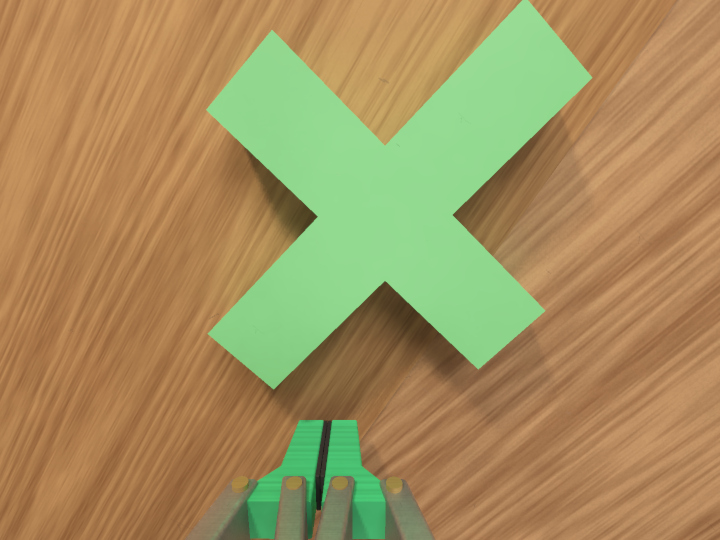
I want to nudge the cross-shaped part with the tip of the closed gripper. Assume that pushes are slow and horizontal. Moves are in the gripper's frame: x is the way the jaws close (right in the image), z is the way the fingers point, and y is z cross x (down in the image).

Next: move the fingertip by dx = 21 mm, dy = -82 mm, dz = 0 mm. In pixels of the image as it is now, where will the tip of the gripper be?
[388, 208]

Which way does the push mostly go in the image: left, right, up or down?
up

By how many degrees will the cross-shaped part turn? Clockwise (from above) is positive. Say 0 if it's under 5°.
0

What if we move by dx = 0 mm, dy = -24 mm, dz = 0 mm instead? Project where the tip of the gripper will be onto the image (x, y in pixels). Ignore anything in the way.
[326, 376]

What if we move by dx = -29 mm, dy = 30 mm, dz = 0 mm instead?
[253, 503]
